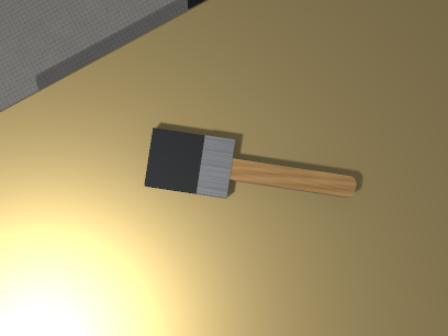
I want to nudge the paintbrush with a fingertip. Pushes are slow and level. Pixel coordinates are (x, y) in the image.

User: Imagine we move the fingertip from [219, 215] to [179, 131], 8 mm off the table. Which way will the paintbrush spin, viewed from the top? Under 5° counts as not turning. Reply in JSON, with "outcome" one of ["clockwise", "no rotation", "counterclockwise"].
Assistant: {"outcome": "clockwise"}
